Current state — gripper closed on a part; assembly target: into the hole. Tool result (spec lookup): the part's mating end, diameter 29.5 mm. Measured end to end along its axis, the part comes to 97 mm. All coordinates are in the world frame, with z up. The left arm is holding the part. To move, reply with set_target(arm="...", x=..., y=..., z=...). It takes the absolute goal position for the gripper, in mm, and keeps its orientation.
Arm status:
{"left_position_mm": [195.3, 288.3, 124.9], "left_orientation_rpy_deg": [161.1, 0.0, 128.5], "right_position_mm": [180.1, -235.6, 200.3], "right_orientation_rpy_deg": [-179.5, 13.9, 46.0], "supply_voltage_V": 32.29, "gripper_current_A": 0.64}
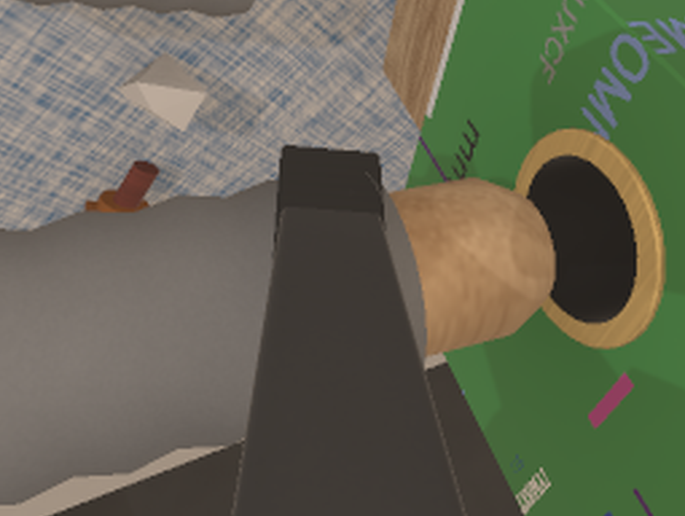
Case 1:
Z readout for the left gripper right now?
124.9 mm
